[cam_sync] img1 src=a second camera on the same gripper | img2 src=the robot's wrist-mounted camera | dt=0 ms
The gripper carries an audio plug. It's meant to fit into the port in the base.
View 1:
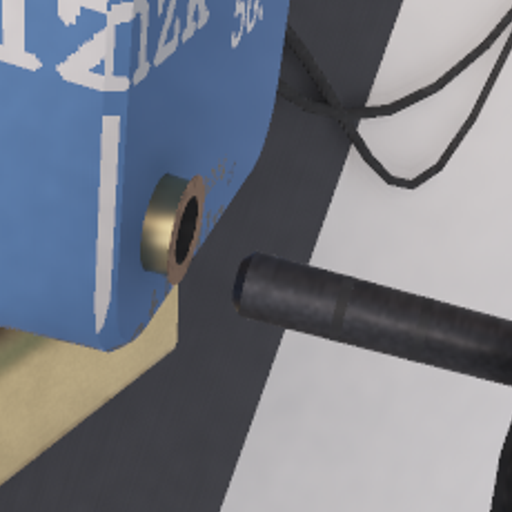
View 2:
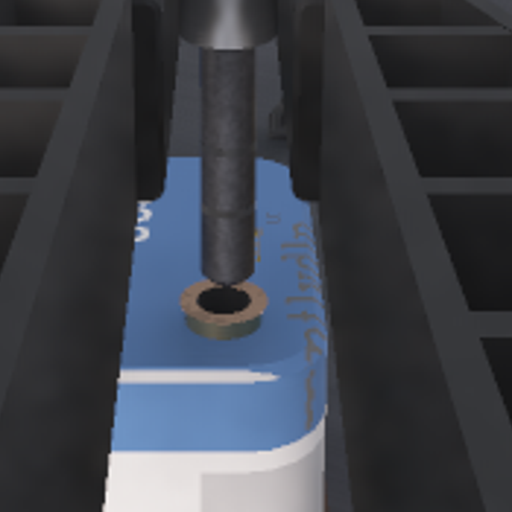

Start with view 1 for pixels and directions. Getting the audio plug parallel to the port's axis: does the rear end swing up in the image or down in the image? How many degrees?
0°

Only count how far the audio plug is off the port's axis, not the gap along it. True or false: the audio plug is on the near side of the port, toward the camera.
True

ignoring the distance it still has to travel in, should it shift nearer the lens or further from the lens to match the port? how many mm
further from the lens, 4.6 mm

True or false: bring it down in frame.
False
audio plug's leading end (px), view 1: [239, 281]
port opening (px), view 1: [186, 230]
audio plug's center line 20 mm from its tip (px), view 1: [451, 337]
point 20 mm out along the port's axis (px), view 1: [395, 287]
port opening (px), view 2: [223, 300]
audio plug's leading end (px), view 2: [227, 276]
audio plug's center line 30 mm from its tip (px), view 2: [228, 33]
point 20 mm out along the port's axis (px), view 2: [223, 150]
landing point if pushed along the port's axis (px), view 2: [227, 325]
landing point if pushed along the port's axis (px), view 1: [166, 262]

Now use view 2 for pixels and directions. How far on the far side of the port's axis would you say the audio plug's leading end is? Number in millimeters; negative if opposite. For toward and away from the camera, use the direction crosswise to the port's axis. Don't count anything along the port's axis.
-5.7
